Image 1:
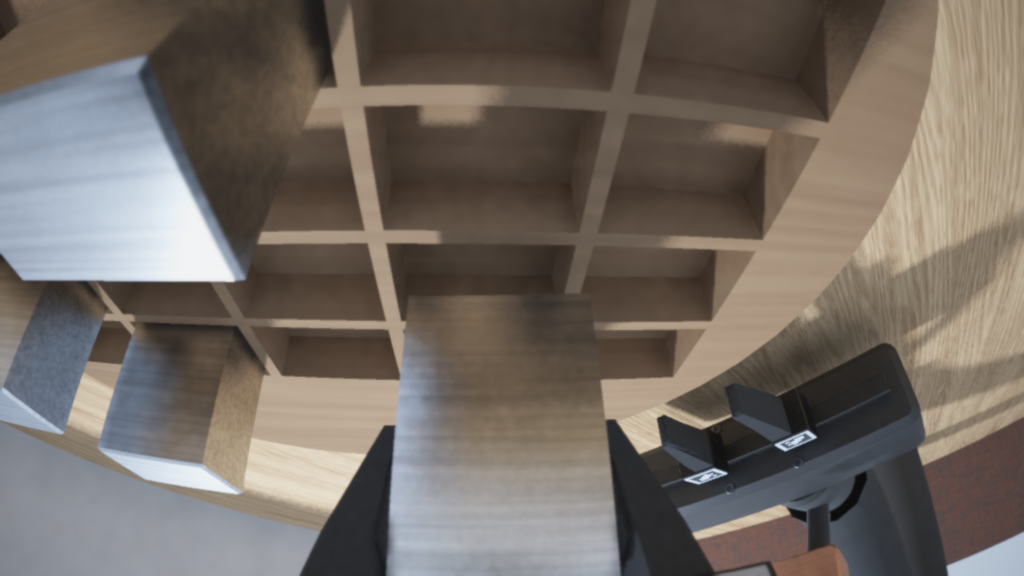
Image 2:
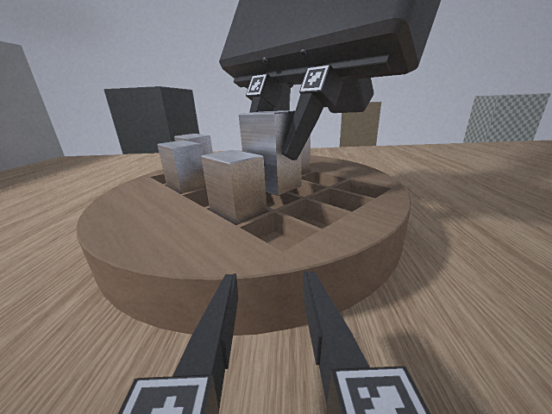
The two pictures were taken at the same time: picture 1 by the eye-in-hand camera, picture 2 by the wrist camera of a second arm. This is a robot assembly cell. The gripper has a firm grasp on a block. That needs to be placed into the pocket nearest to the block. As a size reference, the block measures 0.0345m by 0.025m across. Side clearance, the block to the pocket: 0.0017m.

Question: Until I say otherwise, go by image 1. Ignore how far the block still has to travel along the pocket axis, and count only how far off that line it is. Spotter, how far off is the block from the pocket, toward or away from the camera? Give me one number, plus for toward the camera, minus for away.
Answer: -1.1 mm

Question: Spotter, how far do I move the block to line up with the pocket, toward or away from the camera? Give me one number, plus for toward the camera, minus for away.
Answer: +1.1 mm

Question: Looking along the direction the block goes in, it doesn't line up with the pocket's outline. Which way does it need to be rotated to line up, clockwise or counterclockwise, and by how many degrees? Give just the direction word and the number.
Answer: clockwise 3.1

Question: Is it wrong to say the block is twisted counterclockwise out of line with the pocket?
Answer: No

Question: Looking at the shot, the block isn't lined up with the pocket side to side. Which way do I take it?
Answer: Left
